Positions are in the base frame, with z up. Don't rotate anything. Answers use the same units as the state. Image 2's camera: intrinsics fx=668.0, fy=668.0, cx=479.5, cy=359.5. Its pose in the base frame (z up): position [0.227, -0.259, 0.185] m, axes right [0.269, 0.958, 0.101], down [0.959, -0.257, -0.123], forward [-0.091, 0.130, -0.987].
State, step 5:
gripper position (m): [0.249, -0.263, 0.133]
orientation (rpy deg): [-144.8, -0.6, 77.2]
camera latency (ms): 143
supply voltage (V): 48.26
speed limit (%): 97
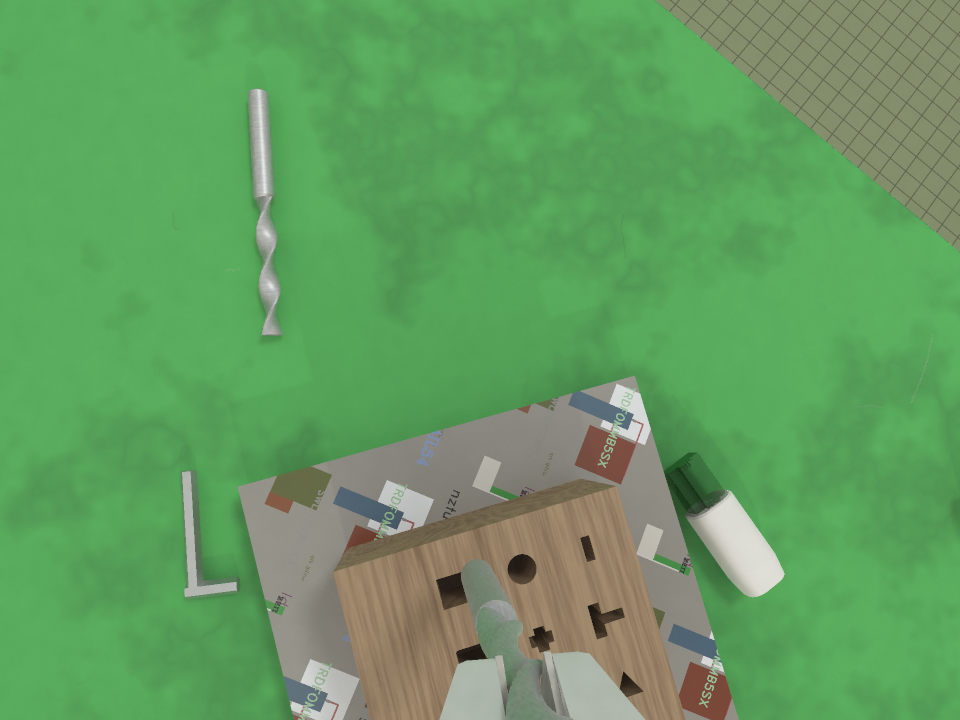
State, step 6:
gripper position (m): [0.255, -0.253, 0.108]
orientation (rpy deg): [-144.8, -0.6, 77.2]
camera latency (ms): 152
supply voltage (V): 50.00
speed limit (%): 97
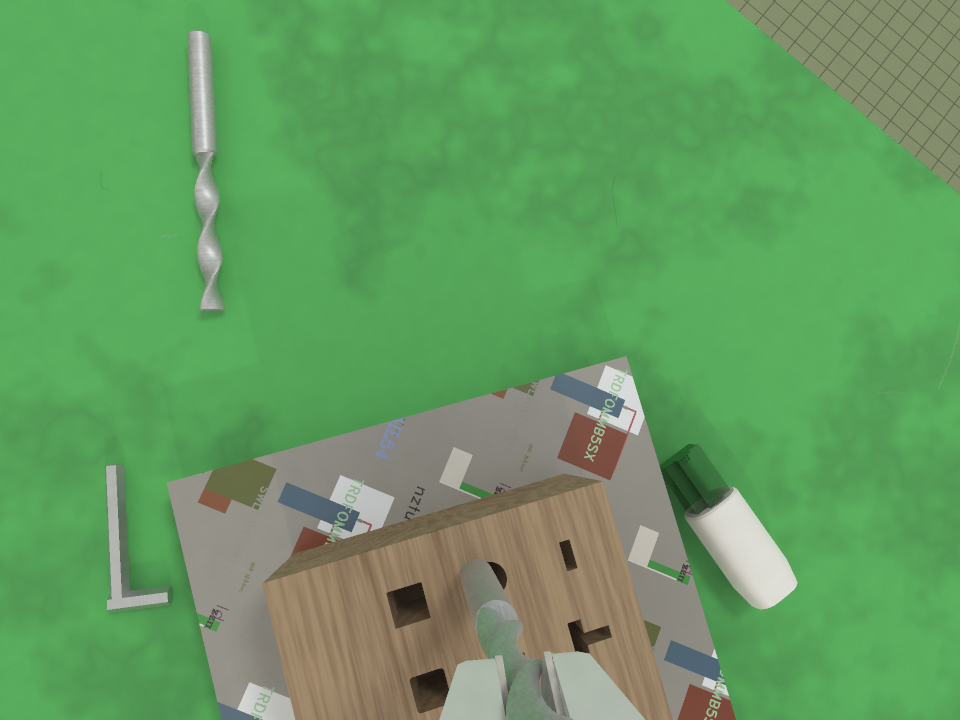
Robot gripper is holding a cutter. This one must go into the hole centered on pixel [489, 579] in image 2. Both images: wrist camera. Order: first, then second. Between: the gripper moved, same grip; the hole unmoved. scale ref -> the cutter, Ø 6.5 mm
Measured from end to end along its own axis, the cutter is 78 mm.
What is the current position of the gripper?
[0.255, -0.253, 0.108]
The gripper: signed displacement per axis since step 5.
[0.006, 0.010, -0.025]
